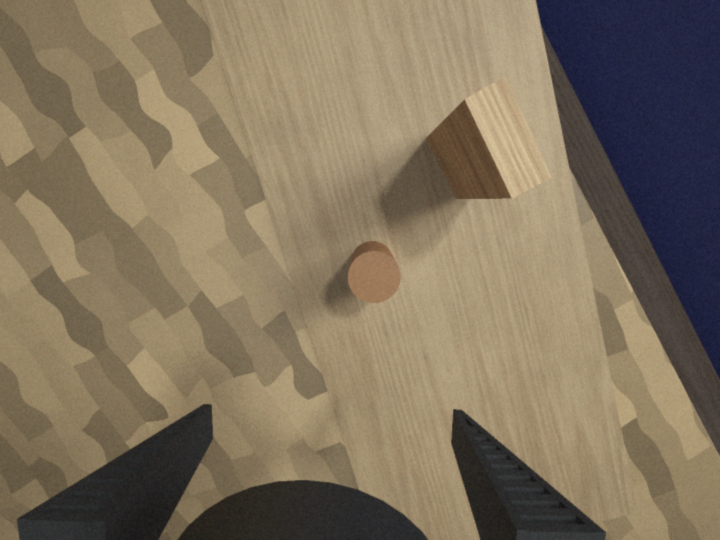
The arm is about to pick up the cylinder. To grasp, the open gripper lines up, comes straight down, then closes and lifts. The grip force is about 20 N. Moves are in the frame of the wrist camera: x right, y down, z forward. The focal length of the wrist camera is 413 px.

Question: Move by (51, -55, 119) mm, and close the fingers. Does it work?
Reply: No

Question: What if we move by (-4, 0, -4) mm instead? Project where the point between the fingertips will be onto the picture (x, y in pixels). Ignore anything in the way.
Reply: (321, 427)

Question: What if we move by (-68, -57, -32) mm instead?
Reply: (83, 263)
